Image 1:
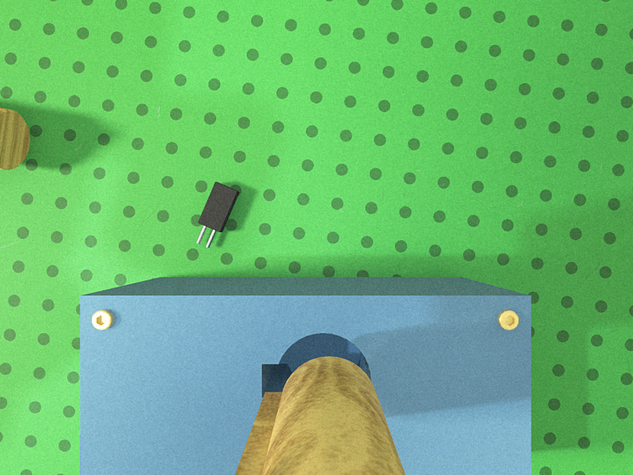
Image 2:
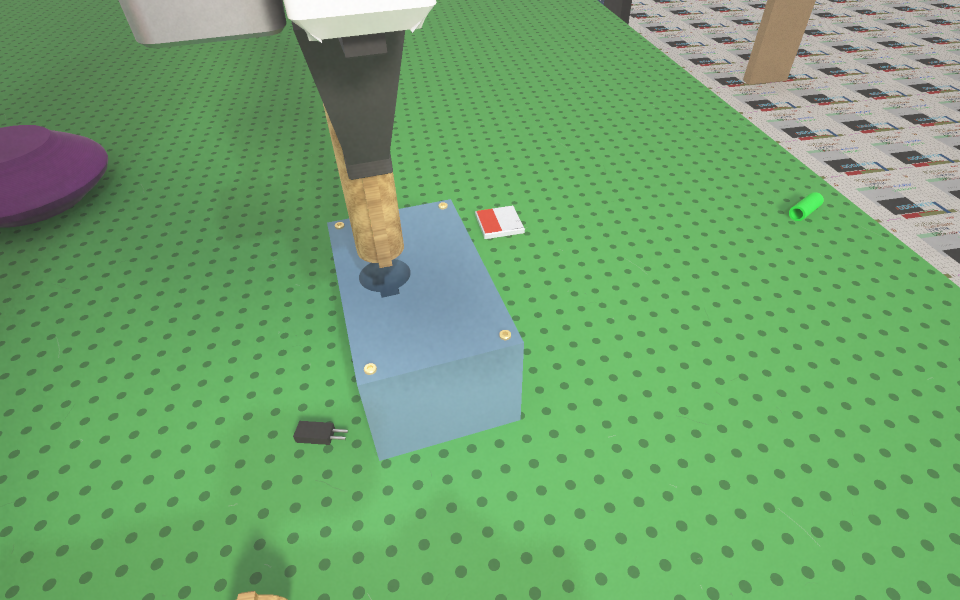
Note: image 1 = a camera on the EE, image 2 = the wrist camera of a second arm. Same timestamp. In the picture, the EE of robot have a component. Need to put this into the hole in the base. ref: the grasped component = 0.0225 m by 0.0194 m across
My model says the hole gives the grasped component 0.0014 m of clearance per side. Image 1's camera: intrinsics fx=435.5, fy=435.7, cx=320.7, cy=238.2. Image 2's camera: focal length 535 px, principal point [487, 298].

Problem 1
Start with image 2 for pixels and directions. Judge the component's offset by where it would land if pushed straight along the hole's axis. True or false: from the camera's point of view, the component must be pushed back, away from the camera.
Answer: False
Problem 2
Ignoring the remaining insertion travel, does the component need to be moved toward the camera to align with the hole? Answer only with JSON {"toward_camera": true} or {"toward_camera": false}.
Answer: {"toward_camera": true}
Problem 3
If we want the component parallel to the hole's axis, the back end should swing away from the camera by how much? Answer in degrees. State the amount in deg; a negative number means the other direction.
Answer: 0
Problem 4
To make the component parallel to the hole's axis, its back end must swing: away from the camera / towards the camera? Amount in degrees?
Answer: 0 deg
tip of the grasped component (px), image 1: [328, 403]
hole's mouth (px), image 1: [323, 381]
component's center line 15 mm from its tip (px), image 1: [330, 438]
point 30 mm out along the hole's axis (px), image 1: [323, 441]
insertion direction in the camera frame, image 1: [0.00, 0.00, 1.00]
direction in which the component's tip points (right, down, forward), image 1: [0.00, 0.00, 1.00]
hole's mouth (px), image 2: [384, 274]
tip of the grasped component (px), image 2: [380, 249]
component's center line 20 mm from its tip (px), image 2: [373, 208]
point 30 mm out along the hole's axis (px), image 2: [373, 216]
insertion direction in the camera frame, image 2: [0.02, 0.73, 0.68]
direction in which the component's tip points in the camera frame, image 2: [0.01, 0.73, 0.68]
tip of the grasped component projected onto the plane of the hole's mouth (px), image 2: [385, 272]
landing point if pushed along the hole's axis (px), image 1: [328, 382]
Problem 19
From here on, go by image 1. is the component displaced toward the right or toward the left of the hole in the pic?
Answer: toward the right
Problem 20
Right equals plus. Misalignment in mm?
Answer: 1.1 mm
